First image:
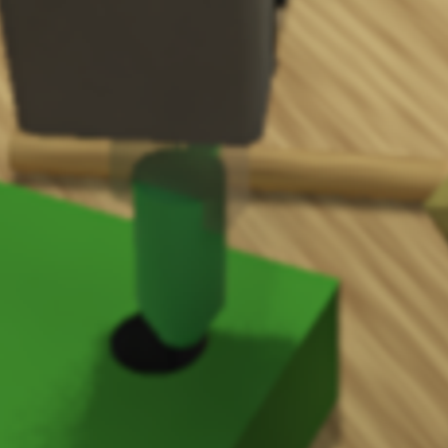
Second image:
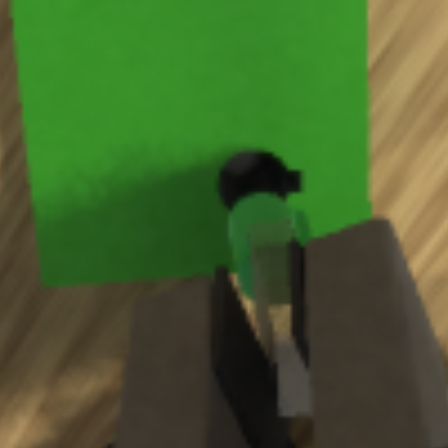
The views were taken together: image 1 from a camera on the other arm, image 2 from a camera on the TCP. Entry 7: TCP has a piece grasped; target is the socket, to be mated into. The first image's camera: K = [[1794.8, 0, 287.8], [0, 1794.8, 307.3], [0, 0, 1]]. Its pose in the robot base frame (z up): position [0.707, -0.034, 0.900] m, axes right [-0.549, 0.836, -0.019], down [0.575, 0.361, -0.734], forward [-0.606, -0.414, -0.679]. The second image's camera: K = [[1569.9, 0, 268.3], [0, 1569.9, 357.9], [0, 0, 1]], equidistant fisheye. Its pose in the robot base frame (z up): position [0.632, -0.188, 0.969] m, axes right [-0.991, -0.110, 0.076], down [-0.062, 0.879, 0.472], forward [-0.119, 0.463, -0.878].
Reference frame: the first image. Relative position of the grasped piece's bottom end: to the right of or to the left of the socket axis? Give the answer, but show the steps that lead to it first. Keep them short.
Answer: Tip at (181, 331), socket at (158, 341)
Gap along the axis ≈ 2.2 mm
Pushed straight in, it lands at (182, 347)
Its miss has a component of 23.7 px to the right
Scale that way ≈ 10.57 px/mm
Offset = 23.7 / 10.57 = 2.2 mm
Answer: Right
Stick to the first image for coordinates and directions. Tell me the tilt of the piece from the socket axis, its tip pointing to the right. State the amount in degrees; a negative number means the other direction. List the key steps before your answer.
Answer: Tip at (181, 331)
20 mm back along its center line: (179, 161)
If it were straight, that would be at (167, 163)
The difference has a component of 12.3 px to the right
At about 11.61 px/mm, that's 12.3 / 11.61 = 1.1 mm
Its back end leans asin(1.1 / 20) = 3° that way, so its tip points to the left
Answer: -3
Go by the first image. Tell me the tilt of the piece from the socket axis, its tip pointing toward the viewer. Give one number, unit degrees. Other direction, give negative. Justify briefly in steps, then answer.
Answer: If it were straight, the piece would be seen about 47° from end-on
It's seen about 47° from end-on
Its back end leans 47 - 47 = 0°
Answer: 0
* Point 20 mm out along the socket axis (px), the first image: (142, 176)
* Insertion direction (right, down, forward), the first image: [0.02, 0.73, 0.68]
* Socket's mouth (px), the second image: (254, 184)
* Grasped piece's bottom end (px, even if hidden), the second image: (257, 208)
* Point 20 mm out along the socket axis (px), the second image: (265, 247)
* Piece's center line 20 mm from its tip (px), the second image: (275, 281)
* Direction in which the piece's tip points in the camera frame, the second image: [-0.11, -0.51, 0.86]
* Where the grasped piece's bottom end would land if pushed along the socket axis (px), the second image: (256, 202)
